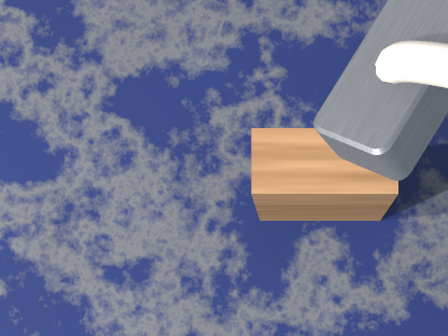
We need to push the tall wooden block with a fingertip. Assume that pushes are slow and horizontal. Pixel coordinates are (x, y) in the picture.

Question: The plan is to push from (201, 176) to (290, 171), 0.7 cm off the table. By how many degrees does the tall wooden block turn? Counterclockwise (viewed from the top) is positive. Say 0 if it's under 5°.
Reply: -33

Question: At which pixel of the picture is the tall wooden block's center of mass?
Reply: (322, 179)

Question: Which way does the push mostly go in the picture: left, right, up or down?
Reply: right
